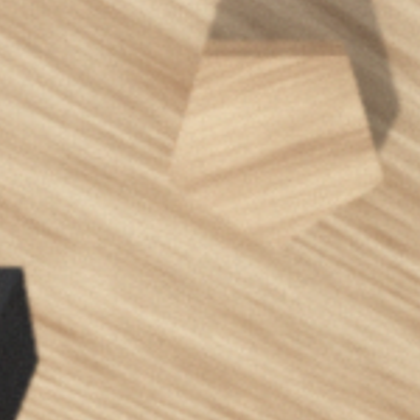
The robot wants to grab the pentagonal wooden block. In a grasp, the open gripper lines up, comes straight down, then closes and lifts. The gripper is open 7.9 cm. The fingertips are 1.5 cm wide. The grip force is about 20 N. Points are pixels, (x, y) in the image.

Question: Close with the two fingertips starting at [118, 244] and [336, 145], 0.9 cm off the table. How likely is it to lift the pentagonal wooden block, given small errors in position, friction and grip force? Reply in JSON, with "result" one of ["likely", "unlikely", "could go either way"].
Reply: {"result": "unlikely"}
